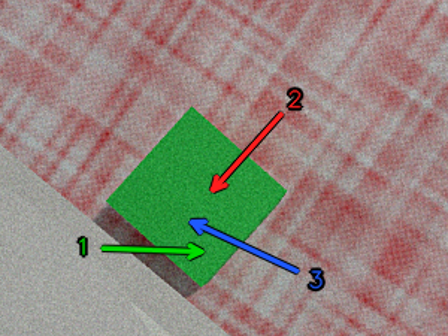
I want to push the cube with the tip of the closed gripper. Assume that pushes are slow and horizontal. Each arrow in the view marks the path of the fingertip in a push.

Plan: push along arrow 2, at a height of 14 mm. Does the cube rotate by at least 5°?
No
